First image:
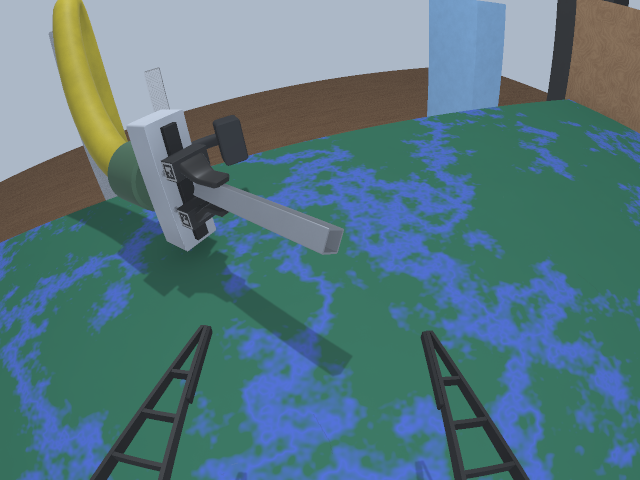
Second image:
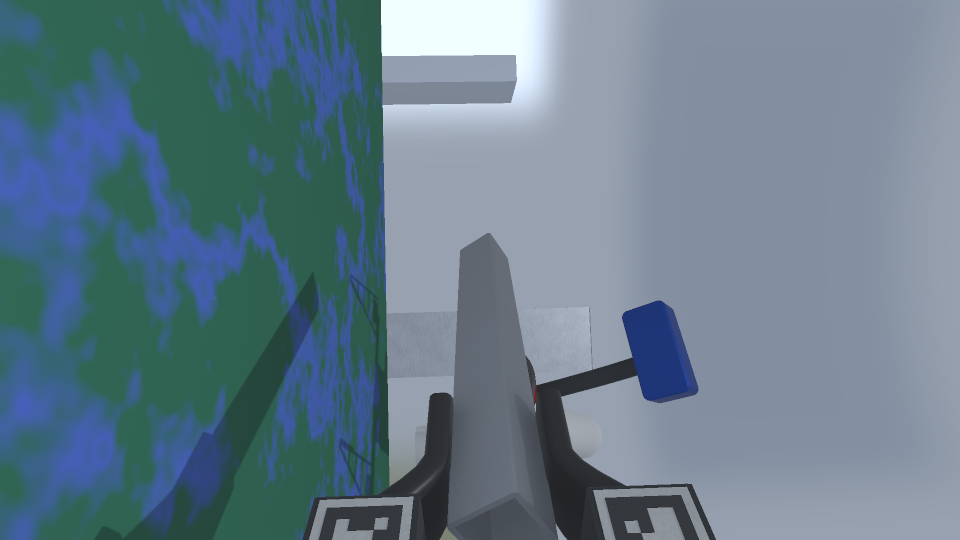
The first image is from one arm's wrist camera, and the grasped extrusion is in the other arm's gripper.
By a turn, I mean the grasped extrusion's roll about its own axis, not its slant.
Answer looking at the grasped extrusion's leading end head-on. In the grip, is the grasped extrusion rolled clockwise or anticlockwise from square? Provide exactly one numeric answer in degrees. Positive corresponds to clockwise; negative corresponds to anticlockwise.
32

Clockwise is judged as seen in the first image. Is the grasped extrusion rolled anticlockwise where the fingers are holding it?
no

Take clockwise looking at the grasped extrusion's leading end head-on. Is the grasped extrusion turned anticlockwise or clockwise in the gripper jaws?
clockwise

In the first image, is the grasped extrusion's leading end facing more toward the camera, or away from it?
toward

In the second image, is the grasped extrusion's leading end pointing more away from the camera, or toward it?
away
